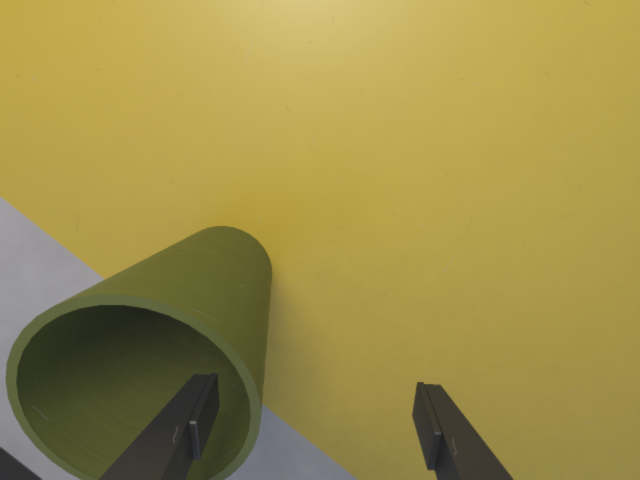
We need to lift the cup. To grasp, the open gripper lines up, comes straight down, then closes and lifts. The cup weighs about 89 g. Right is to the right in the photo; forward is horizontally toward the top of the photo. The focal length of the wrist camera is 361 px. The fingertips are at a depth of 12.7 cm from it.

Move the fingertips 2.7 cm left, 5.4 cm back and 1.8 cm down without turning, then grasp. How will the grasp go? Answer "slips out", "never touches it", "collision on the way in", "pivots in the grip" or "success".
never touches it
